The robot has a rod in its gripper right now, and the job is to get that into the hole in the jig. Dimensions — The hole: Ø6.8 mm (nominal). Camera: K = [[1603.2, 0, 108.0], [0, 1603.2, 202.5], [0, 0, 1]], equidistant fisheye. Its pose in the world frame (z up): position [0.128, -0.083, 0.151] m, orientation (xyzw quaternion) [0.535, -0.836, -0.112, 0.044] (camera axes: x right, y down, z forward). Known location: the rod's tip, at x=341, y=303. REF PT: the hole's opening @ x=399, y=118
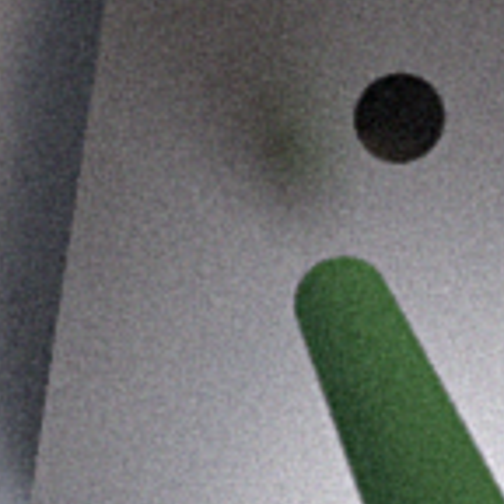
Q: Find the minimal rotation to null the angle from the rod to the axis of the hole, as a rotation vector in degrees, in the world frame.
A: [-2, 2, 0]
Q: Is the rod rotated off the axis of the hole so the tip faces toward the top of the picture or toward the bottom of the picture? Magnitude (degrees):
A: Up, 1°
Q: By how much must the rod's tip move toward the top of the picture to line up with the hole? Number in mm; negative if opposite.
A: 10.6
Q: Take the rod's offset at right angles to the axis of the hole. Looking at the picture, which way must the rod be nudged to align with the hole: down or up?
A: Up
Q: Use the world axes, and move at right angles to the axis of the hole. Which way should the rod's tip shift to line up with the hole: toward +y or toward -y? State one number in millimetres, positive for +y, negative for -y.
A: -9.0
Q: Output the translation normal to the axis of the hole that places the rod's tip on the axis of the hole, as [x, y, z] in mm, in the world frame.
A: [7.5, -9.0, 0.0]
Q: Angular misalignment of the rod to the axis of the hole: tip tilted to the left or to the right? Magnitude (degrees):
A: Left, 3°
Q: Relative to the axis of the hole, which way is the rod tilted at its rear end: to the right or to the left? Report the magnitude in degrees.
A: Right, 3°
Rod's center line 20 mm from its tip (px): x=391, y=411
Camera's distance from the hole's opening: 11.7 cm
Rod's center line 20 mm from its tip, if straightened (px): x=375, y=409
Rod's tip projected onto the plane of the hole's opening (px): x=327, y=258
